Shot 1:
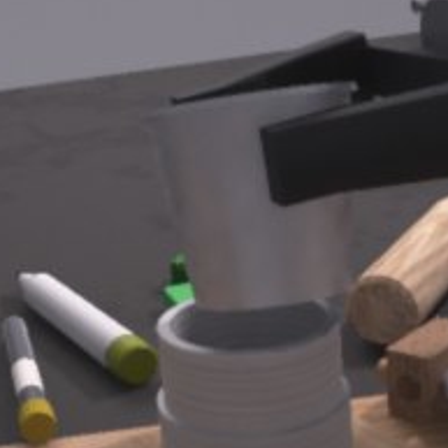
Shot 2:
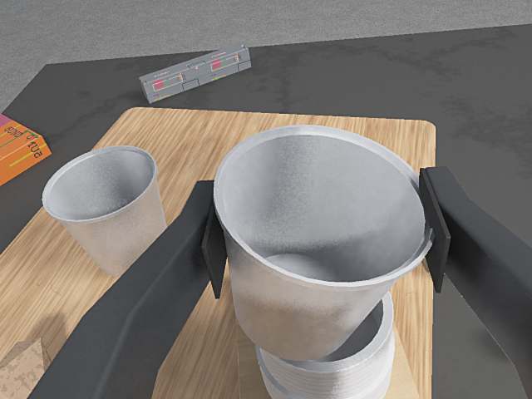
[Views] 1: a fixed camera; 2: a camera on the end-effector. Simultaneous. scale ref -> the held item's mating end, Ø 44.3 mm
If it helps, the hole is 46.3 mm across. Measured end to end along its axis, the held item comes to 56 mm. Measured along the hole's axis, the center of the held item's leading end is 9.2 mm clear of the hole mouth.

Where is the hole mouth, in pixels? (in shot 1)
[247, 318]

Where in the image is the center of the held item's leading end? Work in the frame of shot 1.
[273, 295]

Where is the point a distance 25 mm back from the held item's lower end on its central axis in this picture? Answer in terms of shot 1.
[261, 208]

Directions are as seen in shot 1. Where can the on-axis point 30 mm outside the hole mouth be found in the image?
[240, 221]

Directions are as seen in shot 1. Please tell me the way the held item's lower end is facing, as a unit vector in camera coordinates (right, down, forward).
[0.14, 0.99, 0.04]

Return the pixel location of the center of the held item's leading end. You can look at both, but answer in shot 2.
[294, 302]

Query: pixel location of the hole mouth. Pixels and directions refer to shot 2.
[321, 304]

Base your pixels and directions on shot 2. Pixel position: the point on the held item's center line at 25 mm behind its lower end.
[306, 260]

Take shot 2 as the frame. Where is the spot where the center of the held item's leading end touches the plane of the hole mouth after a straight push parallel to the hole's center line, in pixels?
[296, 315]

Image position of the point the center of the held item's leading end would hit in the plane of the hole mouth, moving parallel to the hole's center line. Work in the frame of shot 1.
[275, 325]

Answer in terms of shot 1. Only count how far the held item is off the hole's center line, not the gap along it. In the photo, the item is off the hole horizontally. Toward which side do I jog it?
The left side

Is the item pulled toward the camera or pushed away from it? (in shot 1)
pulled

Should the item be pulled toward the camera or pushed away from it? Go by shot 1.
pushed

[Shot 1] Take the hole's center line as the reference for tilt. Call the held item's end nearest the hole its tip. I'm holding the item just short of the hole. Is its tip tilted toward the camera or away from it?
Toward the camera.

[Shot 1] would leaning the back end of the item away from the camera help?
no

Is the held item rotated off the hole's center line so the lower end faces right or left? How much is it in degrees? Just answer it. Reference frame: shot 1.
4° right

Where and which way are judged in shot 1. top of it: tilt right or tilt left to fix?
right
